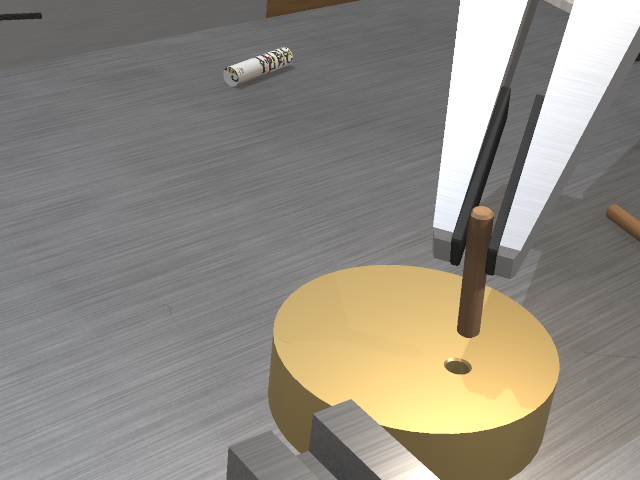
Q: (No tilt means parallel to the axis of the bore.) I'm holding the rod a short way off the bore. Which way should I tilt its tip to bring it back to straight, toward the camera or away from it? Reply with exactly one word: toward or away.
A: toward
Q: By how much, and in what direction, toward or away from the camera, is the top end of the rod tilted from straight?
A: 4° toward the camera
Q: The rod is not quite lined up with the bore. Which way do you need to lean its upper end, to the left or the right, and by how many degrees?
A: To the right, 3°
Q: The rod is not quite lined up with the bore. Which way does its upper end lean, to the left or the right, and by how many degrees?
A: To the left, 3°
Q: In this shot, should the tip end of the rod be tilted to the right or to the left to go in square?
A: It should be tilted to the left.
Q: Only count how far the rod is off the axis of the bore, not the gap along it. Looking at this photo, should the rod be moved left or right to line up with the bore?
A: It should be moved left.
